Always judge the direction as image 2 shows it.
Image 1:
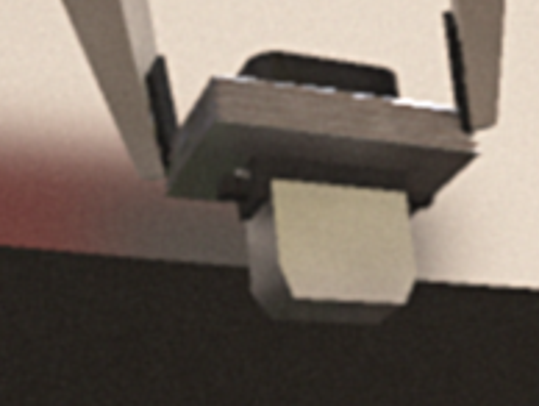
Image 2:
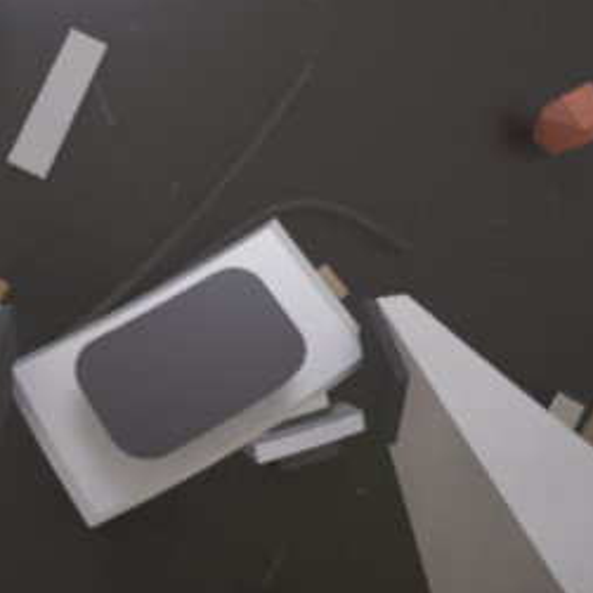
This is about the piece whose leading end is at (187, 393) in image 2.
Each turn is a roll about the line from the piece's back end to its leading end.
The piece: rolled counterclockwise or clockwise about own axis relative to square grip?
counterclockwise
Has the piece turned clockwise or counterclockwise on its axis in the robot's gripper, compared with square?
counterclockwise
